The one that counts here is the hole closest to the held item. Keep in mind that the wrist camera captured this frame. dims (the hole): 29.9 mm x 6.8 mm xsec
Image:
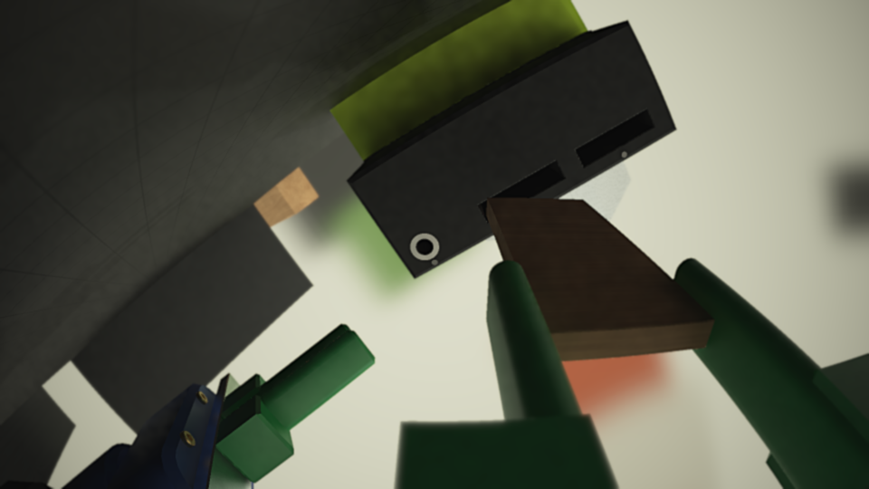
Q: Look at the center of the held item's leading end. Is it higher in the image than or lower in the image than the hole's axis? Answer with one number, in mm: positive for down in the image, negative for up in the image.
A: -0.2
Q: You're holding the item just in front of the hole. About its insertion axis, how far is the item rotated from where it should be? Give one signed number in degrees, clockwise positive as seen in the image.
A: +31°
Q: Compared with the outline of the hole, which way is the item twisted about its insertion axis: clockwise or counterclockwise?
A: It's twisted clockwise.
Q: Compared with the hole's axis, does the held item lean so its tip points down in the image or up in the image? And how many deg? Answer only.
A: 0°
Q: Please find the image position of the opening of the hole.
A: (521, 191)
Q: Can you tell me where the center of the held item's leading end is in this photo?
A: (535, 206)
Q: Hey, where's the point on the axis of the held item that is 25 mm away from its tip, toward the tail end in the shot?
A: (559, 237)
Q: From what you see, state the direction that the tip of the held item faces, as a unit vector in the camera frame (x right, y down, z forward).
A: [0.00, -0.36, 0.93]
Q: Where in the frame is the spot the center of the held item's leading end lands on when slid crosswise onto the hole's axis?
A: (533, 207)
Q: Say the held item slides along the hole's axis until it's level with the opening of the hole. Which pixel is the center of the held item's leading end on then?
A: (523, 190)
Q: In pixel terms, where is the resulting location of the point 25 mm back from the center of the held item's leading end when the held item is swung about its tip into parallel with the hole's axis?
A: (559, 237)
